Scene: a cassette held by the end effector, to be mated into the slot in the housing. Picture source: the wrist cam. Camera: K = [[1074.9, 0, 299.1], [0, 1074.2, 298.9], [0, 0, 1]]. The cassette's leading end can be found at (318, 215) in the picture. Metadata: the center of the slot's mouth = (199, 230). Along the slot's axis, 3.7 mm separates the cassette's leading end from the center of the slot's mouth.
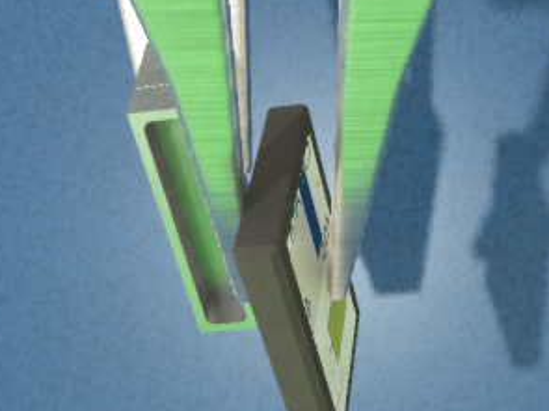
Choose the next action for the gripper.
Tilt the cassette's rear end 5° to the right, pivoting on its leading end. Turn it 3° clockwise, as seen from its rear end. Shift the cassette 22.6 mm to the left and 10.1 mm away from the viewer. Then push it straight in.
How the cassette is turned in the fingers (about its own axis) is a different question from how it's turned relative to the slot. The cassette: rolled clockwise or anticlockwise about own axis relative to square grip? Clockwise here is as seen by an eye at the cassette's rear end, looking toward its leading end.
anticlockwise
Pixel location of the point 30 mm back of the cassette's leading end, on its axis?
(298, 328)
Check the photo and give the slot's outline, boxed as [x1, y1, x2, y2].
[141, 116, 248, 325]
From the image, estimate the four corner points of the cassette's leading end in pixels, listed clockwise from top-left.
(275, 108), (302, 105), (354, 307), (330, 309)
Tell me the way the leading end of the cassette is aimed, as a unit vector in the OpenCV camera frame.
[0.12, -0.69, 0.71]
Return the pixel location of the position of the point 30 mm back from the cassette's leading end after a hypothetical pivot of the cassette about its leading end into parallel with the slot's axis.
(313, 330)
